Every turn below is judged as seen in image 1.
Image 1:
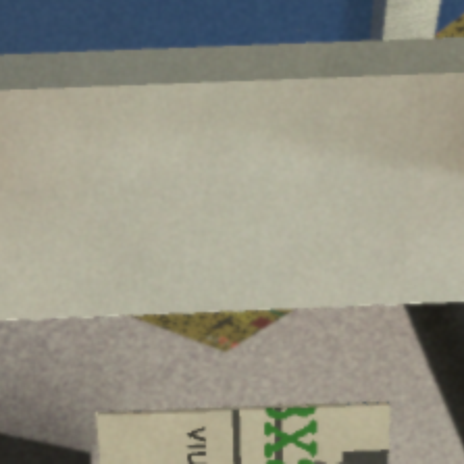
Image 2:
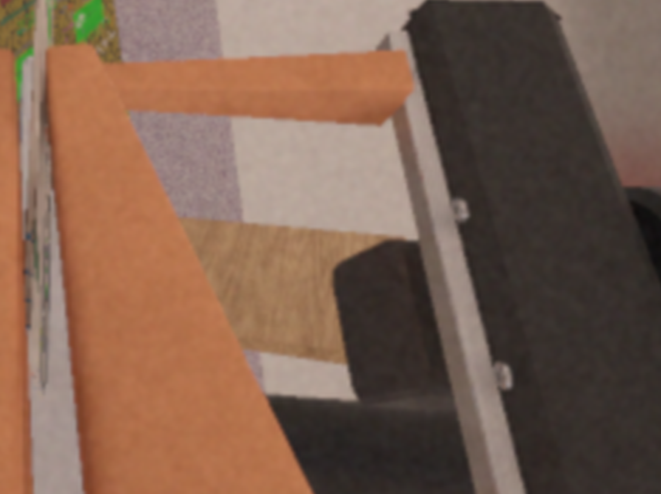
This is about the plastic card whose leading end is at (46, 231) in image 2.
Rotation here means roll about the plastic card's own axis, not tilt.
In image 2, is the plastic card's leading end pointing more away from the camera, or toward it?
Away

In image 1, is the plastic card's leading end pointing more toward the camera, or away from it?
Toward

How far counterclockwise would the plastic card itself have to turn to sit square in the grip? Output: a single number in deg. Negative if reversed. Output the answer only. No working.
-6
